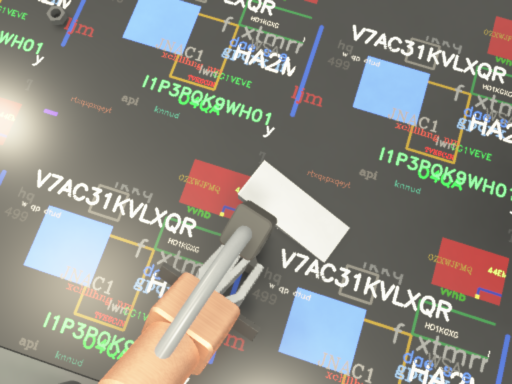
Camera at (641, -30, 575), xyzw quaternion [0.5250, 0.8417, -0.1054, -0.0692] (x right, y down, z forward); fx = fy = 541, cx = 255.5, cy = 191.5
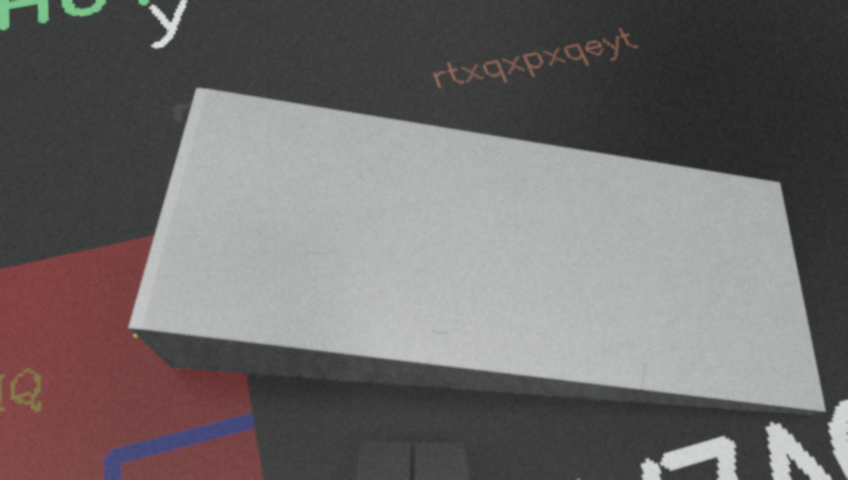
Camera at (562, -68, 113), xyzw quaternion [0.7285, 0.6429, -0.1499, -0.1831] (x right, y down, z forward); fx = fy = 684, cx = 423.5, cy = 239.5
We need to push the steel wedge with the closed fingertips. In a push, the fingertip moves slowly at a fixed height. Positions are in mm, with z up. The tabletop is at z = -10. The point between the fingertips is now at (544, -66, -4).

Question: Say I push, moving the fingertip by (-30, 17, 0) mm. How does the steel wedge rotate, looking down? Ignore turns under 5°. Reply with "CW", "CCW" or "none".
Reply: CCW

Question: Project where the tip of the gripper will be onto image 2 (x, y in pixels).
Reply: (483, 293)

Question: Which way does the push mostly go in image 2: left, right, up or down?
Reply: up
